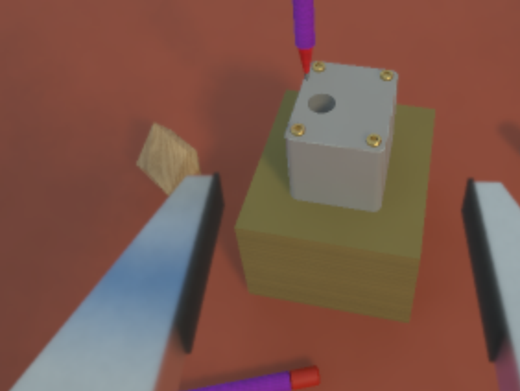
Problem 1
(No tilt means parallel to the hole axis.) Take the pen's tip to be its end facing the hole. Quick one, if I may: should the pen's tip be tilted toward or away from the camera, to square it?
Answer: Away
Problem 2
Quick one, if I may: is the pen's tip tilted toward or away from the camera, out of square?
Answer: Toward
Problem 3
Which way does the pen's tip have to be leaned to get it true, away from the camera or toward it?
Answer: Away
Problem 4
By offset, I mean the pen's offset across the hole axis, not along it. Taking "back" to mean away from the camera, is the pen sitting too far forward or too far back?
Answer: too far back
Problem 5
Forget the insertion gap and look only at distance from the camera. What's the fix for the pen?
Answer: Move it toward the camera.
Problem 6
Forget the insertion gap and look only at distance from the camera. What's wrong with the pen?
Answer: Too far from the camera.
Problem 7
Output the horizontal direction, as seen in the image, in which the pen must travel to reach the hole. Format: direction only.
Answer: right
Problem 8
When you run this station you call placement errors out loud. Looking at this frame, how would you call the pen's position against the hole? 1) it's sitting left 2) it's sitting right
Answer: 1
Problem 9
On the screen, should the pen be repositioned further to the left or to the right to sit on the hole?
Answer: It should be repositioned further to the right.
